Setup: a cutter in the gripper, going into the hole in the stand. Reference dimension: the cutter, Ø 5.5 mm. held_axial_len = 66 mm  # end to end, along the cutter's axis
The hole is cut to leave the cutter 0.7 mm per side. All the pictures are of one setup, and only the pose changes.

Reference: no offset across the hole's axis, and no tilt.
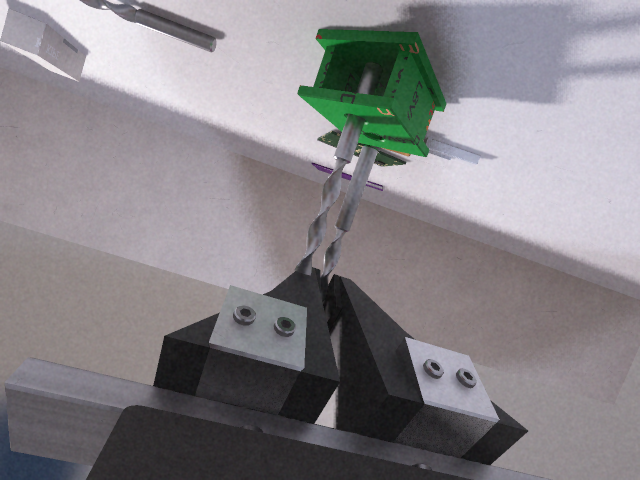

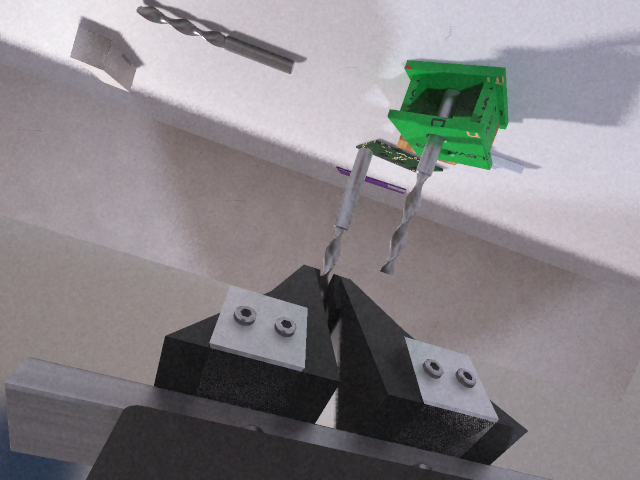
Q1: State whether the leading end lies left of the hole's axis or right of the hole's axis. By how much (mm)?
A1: 27 mm left
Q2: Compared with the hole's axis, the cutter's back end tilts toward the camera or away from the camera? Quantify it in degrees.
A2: 7 deg toward
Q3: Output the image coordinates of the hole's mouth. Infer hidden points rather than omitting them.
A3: (444, 152)
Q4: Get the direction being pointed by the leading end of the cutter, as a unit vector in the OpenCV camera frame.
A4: [0.31, -0.95, 0.04]
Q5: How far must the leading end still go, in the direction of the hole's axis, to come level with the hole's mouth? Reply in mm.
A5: 11 mm

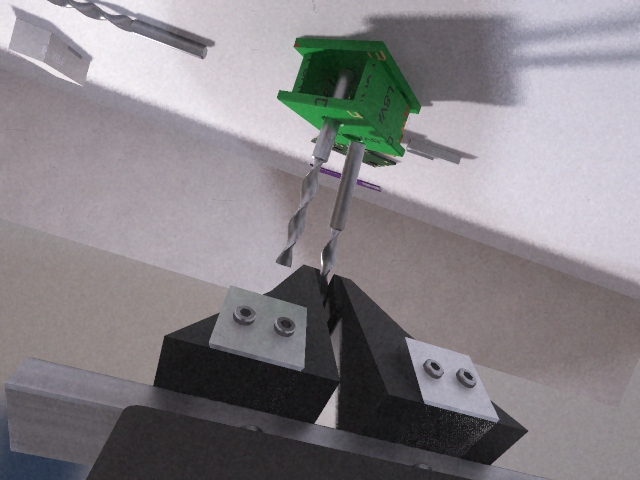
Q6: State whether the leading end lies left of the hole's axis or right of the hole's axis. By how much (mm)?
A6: 2 mm right
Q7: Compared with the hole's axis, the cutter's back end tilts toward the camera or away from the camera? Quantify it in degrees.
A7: 5 deg away
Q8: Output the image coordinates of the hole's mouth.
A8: (352, 138)
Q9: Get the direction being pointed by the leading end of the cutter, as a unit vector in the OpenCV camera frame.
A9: [0.24, -0.96, -0.17]
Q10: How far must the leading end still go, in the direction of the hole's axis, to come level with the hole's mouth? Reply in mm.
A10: 3 mm

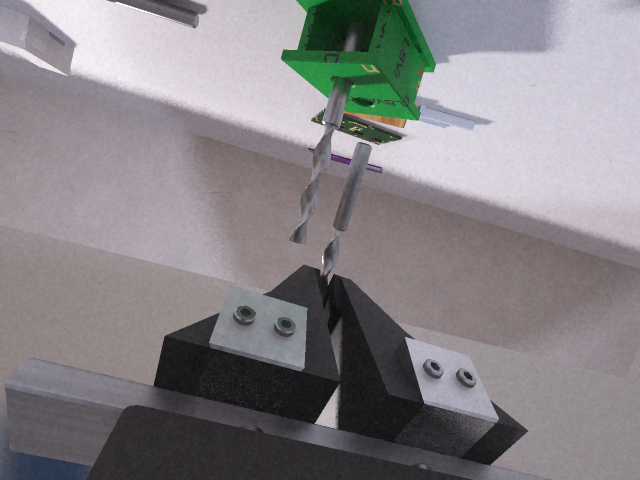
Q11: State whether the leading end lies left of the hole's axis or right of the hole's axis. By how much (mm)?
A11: 4 mm right
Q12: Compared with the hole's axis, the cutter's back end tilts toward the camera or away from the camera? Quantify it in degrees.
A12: 2 deg away
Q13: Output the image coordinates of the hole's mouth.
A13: (363, 102)
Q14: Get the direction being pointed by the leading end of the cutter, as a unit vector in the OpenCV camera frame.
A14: [0.28, -0.95, -0.15]
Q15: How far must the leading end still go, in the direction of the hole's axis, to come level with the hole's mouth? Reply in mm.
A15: 13 mm

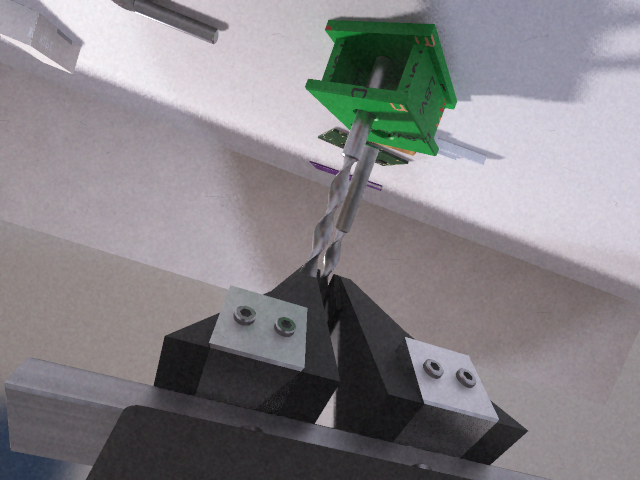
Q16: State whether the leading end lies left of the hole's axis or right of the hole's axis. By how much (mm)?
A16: 2 mm left
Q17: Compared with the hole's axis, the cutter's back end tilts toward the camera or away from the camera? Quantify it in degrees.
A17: 5 deg away
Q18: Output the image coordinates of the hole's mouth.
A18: (382, 134)
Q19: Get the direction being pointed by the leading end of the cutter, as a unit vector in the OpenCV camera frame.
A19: [0.33, -0.93, -0.16]
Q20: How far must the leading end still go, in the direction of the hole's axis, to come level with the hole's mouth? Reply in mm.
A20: 5 mm

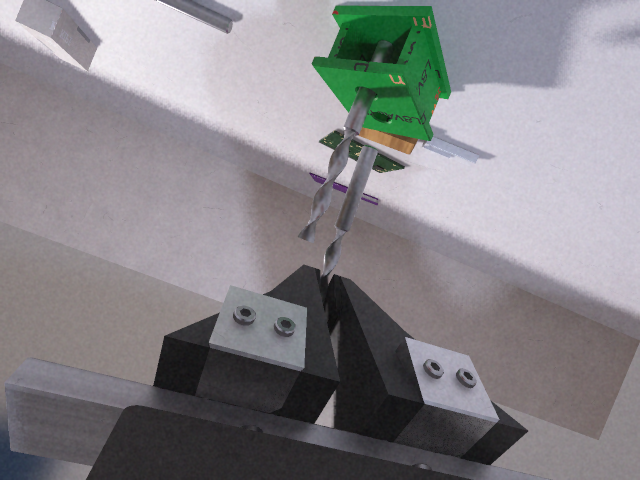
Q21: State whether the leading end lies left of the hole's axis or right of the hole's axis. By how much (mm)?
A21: 1 mm right
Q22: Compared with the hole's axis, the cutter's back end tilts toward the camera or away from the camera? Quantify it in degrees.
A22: 4 deg away
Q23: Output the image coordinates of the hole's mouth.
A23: (381, 117)
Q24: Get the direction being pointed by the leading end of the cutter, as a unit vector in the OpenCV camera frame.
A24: [0.33, -0.94, -0.08]
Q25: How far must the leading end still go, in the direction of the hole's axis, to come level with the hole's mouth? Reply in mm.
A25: 12 mm
